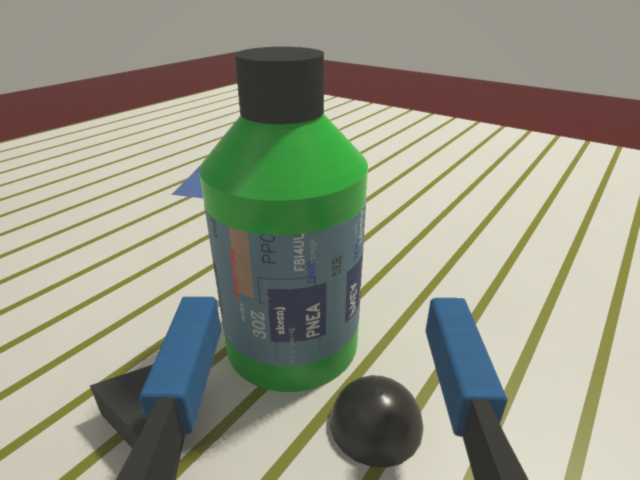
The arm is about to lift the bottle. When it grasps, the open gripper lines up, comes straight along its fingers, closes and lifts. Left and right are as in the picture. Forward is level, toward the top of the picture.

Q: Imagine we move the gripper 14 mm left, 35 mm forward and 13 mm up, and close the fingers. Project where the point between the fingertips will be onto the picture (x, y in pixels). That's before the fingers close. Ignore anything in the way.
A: [285, 224]

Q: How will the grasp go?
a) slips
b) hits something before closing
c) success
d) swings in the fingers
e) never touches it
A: c

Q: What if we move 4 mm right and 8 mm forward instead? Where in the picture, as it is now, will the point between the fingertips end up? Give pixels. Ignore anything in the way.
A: [335, 299]

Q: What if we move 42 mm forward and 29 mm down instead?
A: [322, 302]
